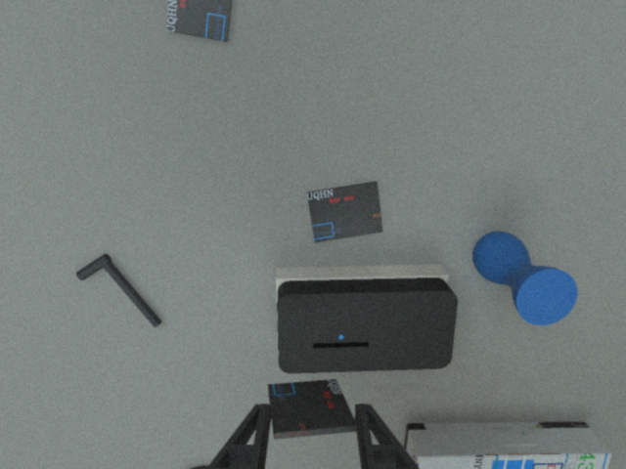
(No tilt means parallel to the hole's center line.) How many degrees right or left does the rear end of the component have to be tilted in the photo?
6.3° left.

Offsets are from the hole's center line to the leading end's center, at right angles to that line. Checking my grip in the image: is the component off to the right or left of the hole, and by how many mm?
Left, 16.8 mm

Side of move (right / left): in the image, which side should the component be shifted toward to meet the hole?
Right

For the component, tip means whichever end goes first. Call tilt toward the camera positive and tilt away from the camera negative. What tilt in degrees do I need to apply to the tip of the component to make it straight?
+10.3°

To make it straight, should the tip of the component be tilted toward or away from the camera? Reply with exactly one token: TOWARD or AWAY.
TOWARD

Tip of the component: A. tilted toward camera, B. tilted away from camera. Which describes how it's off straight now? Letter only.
B

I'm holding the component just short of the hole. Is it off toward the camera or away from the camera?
It's off toward the camera.

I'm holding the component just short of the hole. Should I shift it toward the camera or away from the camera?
I should shift it away from the camera.
